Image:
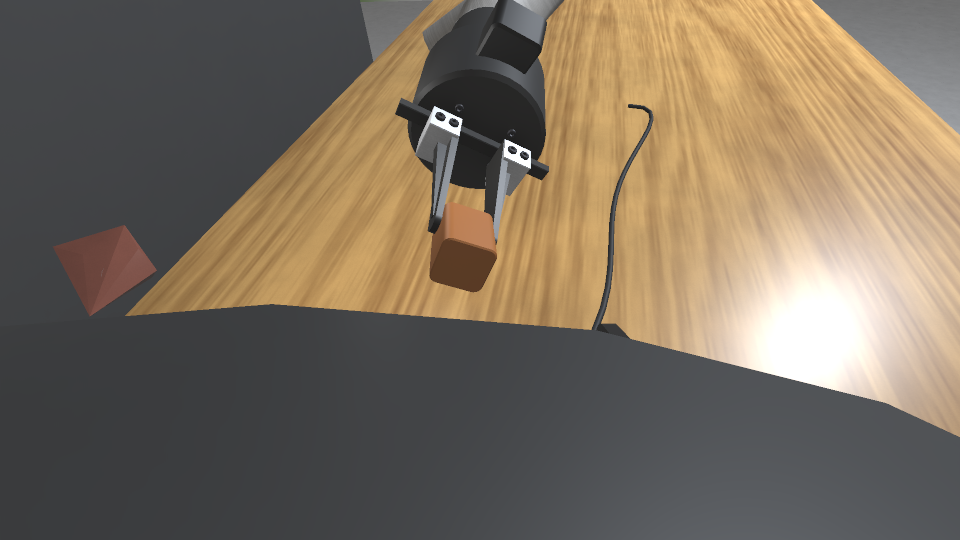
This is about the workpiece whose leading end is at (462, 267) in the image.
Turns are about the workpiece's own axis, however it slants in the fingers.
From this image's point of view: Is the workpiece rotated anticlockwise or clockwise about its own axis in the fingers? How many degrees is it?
anticlockwise, 5 degrees
